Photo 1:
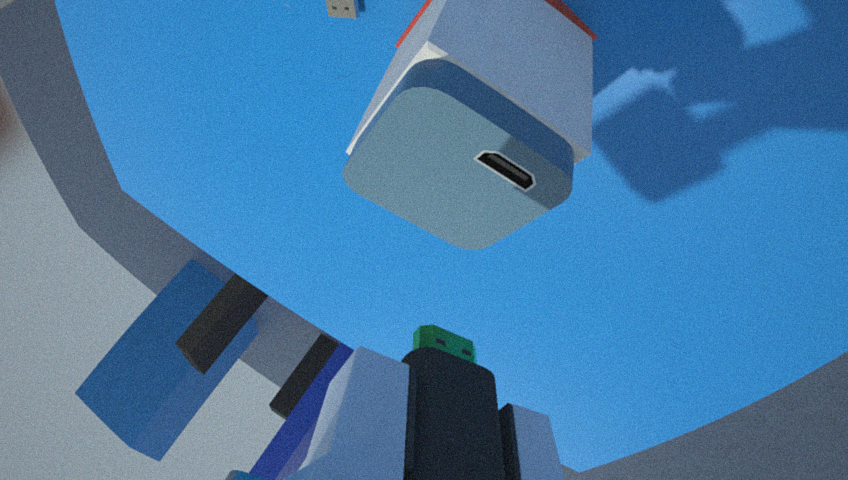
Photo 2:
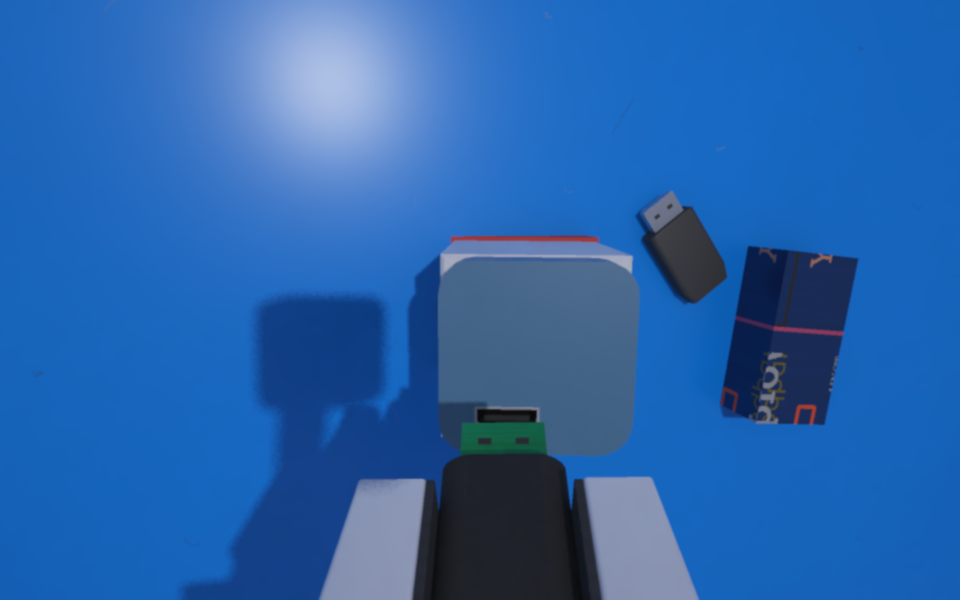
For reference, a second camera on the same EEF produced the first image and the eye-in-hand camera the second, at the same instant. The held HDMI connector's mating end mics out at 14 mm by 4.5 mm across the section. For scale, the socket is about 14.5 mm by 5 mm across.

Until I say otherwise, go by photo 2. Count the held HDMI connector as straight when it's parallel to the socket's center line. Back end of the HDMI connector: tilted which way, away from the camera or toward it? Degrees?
Away from the camera, 26°
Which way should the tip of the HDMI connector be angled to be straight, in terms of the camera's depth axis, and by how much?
Away from the camera, 26°
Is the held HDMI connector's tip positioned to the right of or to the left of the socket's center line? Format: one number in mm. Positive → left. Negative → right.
0.8
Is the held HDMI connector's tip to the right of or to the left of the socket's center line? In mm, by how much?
Left, 0.8 mm
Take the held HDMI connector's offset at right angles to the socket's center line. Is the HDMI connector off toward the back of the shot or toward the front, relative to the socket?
Toward the front
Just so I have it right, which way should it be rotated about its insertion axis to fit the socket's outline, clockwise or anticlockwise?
Clockwise
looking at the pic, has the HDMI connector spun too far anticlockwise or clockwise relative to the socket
anticlockwise
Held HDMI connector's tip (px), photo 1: (447, 338)
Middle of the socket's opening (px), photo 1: (508, 169)
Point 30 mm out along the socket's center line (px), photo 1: (484, 283)
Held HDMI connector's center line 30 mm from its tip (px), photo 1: (449, 465)
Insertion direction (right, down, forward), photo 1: [0.25, -0.82, 0.51]
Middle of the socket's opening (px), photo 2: (506, 419)
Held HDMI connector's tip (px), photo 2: (503, 430)
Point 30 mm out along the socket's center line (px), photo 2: (510, 476)
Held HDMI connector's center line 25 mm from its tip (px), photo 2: (505, 569)
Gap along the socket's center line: 38.5 mm
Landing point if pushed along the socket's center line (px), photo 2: (500, 368)
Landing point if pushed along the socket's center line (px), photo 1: (482, 196)
